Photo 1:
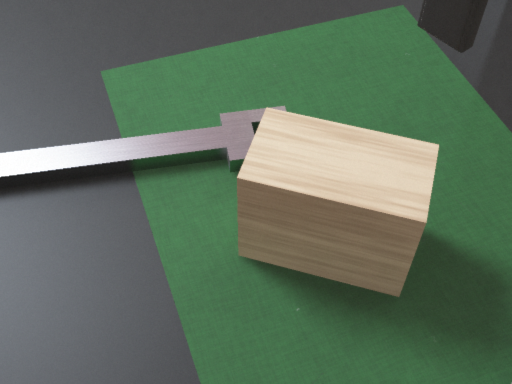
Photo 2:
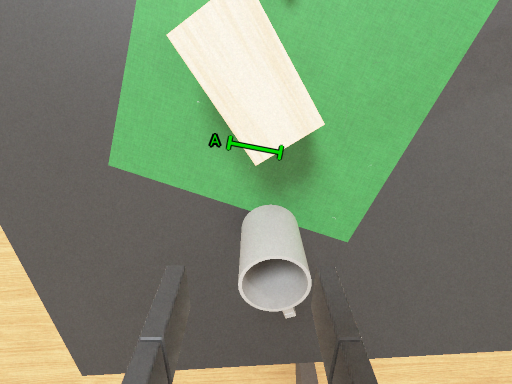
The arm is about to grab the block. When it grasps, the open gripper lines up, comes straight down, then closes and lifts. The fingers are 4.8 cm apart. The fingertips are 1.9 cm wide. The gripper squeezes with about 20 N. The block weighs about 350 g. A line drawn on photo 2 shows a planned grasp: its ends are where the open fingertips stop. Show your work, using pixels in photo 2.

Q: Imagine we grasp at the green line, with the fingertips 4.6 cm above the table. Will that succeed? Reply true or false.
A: Open fingertips: (229, 142) and (280, 152)
Way in: clear.
The fingers overlap it by 3.7 cm from their tips.
They meet a corner or a slope.
That's too steep for friction to hold.
Answer: false
